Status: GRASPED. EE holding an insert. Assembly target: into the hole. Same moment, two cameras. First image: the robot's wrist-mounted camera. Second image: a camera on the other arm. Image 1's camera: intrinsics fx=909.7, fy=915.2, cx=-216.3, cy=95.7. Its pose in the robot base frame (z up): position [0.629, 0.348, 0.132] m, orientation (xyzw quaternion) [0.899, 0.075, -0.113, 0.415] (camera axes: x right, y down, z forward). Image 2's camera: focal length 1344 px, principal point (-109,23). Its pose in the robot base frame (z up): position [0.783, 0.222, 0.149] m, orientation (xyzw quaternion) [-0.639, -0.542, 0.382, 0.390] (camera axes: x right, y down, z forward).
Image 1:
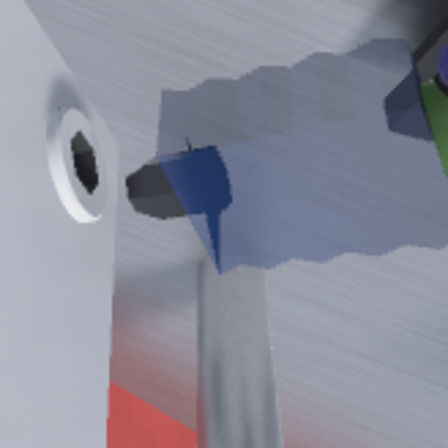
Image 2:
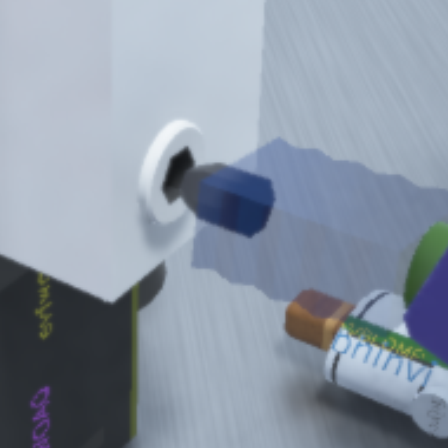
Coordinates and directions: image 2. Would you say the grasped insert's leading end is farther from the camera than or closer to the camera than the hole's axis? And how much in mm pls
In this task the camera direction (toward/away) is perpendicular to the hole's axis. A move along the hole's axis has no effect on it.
4.4 mm closer
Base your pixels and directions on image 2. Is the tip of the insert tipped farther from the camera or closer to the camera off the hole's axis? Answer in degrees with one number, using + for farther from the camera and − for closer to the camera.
0.0
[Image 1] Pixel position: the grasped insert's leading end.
(133,192)
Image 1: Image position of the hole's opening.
(84,162)
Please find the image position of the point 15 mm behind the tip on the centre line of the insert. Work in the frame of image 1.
(284,165)
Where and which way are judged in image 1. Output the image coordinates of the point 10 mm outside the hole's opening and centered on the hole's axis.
(177,143)
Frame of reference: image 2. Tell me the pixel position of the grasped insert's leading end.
(189,183)
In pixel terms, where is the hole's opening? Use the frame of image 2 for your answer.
(178,175)
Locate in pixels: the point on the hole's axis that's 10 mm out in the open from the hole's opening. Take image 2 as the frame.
(254,201)
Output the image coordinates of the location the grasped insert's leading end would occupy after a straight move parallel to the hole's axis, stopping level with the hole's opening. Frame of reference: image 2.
(160,173)
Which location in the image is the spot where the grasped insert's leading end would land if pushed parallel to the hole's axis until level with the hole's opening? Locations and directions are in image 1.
(98,198)
